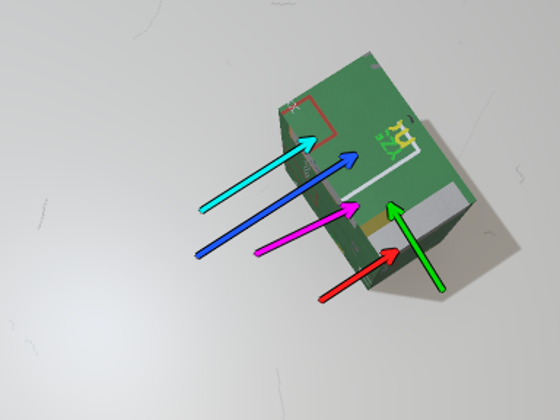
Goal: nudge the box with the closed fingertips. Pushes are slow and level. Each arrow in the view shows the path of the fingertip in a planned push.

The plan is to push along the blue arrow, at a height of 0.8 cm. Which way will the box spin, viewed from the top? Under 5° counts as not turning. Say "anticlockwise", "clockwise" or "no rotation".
clockwise
